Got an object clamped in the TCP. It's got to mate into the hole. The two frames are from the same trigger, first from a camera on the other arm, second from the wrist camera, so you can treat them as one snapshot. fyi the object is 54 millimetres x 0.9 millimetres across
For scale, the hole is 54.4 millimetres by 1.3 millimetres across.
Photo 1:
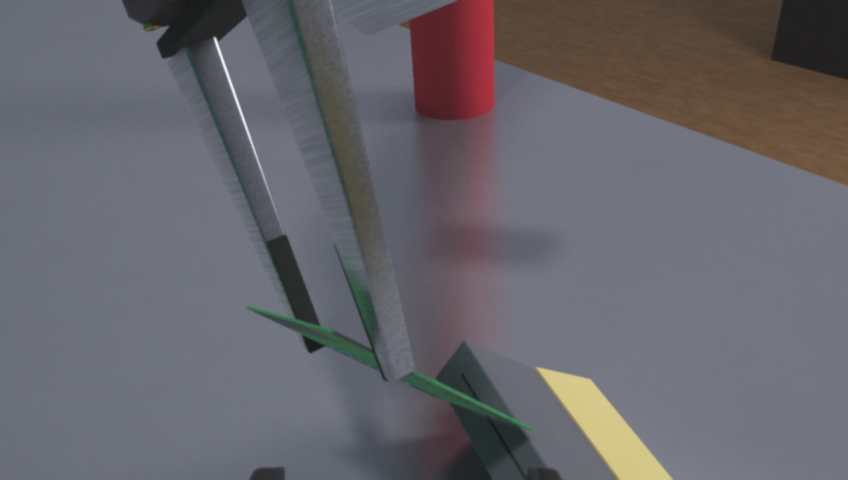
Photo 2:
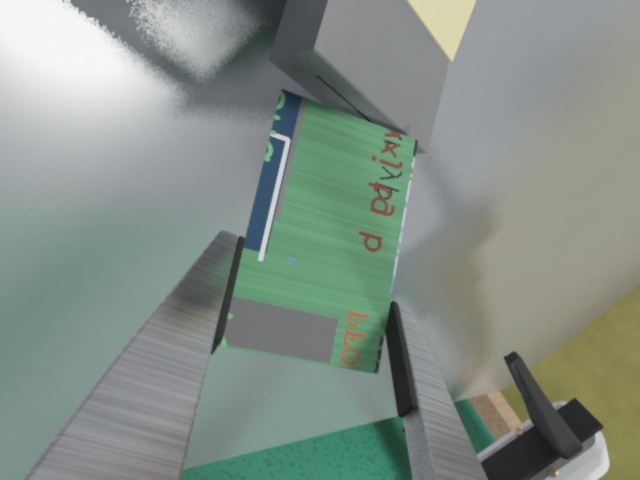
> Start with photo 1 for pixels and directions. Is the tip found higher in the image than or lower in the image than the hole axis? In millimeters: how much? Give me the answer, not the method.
2.3 mm higher
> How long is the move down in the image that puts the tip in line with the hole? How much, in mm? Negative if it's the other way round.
2.3
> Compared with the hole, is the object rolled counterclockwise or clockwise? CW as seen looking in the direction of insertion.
Counterclockwise
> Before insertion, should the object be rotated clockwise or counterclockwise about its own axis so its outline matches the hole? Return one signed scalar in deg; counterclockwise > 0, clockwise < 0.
-29
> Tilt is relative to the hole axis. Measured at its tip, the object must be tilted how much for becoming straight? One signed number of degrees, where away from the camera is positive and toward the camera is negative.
-2°
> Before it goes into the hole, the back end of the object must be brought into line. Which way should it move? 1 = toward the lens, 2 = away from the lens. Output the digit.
2
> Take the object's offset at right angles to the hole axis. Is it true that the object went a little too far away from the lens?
Yes
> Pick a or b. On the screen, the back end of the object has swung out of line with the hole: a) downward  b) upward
b
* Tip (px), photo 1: [479, 411]
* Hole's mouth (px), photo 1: [491, 422]
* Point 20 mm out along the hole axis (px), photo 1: [449, 408]
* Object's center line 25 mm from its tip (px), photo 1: [430, 387]
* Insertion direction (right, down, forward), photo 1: [0.75, 0.38, 0.55]
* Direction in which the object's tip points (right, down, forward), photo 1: [0.70, 0.44, 0.56]
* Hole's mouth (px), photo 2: [363, 115]
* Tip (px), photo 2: [353, 116]
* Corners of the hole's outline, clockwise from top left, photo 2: [317, 77], [319, 76], [400, 146], [398, 146]
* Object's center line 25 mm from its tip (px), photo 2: [339, 181]
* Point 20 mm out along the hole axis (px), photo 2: [350, 167]
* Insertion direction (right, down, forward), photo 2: [0.26, -0.96, 0.13]
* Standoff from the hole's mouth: 2.8 mm
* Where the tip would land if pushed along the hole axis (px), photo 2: [354, 108]
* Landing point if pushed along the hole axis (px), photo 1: [484, 413]
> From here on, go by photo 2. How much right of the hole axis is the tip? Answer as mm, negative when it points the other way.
-3.7
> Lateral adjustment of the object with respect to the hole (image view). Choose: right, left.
Right
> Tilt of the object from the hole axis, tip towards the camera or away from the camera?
Away
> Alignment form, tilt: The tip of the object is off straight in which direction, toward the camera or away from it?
The tip is off straight by 3° away from the camera.
